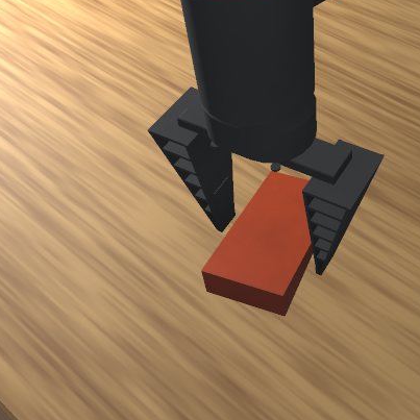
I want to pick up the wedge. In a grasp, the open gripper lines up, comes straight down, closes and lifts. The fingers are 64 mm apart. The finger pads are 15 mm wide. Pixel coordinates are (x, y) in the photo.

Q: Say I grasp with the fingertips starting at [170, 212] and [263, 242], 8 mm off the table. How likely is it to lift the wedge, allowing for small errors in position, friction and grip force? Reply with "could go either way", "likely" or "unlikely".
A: unlikely
